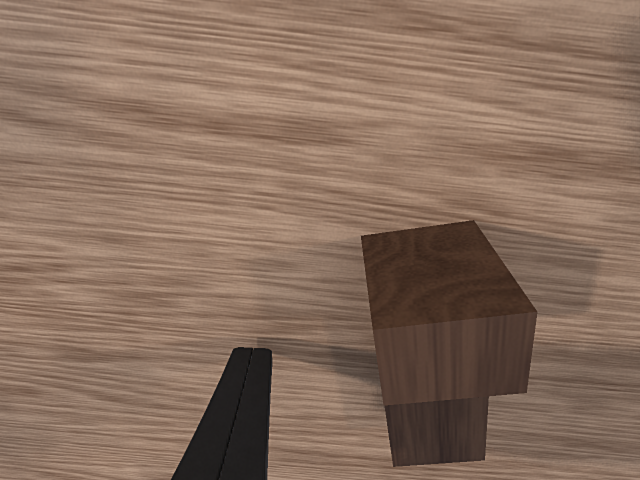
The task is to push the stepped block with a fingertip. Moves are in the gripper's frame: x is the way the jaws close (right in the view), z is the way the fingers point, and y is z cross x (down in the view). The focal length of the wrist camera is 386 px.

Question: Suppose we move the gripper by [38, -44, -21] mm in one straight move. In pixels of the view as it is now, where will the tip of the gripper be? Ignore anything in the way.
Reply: [401, 286]

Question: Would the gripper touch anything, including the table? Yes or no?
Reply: Yes
